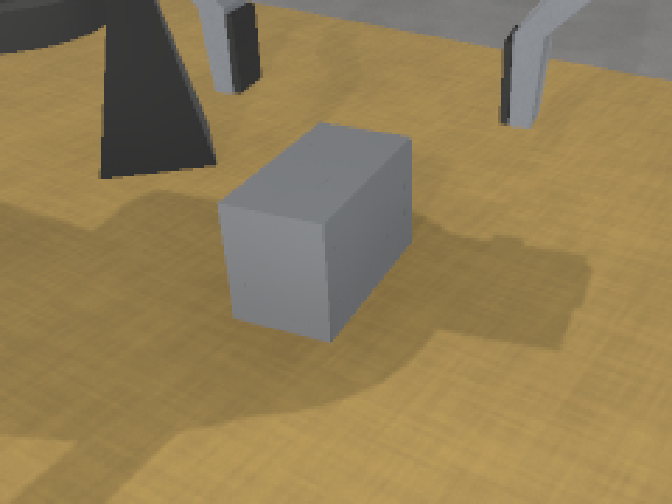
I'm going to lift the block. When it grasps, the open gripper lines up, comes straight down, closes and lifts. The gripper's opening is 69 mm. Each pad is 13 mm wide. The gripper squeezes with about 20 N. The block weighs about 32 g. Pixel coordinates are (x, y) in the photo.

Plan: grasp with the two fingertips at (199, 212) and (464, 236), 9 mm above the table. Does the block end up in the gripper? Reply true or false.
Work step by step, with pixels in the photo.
Way in: clear.
The fingers overlap it by 21 mm from their tips.
Width at the pads: 26 mm
Once gripped, the pads press on it about 5° from head-on.
Weight: about 32 g
Center of mass: (325, 224), 10 mm horizontally from the middle of where it's gripped
The pads can hold that.
Answer: true
